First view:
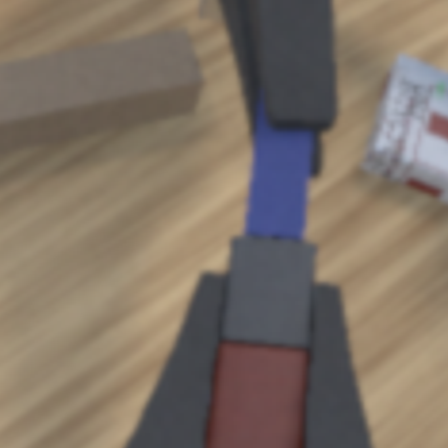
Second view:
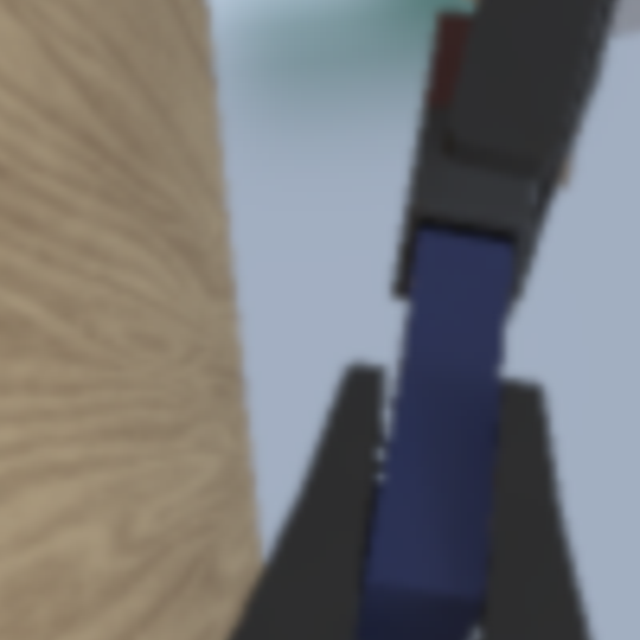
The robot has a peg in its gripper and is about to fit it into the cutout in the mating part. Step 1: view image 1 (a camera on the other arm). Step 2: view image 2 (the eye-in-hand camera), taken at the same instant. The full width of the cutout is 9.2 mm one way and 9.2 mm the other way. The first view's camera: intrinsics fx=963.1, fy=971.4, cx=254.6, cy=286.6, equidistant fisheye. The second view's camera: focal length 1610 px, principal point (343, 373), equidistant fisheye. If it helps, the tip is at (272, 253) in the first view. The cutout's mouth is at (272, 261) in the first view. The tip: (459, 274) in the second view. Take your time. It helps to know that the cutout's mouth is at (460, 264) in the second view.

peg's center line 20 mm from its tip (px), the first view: (282, 146)
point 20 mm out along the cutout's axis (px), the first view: (282, 152)
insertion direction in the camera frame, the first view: [-0.09, 0.84, -0.54]
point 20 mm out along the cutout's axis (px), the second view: (442, 414)
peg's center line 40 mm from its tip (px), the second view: (417, 616)
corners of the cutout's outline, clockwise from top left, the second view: (418, 216), (518, 233), (501, 310), (404, 293)
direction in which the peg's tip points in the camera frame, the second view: [0.13, -0.67, 0.73]
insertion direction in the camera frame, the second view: [0.13, -0.67, 0.73]
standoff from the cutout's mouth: 1.3 mm
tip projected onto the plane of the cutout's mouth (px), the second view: (460, 264)
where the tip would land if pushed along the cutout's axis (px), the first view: (271, 261)

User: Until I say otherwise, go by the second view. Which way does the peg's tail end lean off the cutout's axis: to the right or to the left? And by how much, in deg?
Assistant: 0°

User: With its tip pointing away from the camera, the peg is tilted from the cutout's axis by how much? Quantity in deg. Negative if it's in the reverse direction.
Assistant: 0

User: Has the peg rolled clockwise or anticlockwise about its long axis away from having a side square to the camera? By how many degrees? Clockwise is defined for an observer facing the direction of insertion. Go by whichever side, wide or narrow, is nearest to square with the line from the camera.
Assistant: clockwise, 4°

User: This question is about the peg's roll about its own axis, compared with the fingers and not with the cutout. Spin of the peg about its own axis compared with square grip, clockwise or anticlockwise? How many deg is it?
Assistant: clockwise, 5°
